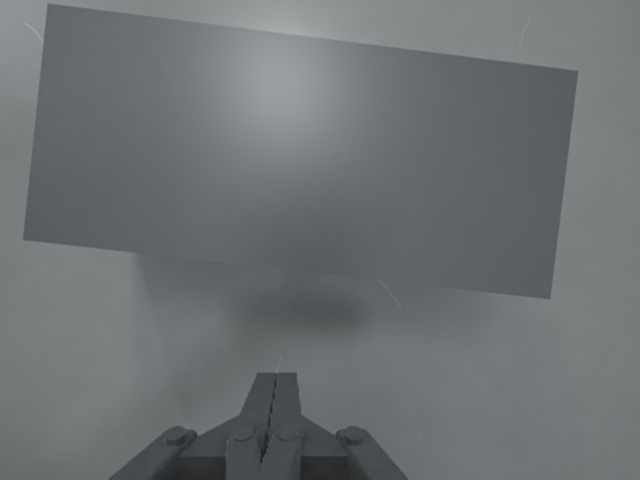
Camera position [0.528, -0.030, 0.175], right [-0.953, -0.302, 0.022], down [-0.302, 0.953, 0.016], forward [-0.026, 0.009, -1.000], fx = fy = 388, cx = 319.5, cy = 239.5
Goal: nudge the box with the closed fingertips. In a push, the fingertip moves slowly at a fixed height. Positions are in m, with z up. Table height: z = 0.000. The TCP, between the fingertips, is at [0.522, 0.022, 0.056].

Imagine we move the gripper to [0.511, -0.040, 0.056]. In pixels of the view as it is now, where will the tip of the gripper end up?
[371, 218]

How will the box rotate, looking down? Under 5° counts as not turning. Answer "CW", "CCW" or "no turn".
CCW
